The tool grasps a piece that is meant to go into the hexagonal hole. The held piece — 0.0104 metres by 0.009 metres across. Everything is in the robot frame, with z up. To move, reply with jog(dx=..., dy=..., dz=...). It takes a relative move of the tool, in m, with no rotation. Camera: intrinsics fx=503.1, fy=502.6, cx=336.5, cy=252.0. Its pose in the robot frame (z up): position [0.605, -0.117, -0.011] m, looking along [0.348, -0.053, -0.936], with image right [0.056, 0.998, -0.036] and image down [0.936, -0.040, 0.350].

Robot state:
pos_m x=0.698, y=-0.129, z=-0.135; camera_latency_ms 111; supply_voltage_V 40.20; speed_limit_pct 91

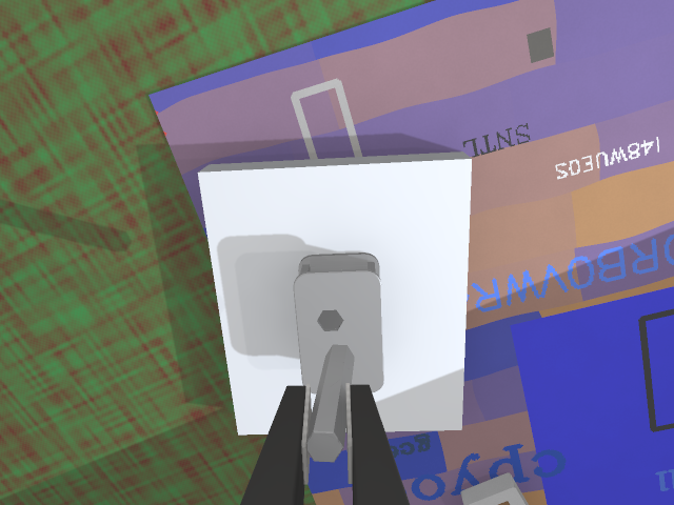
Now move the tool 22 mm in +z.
jog(dx=0.000, dy=0.000, dz=0.022)
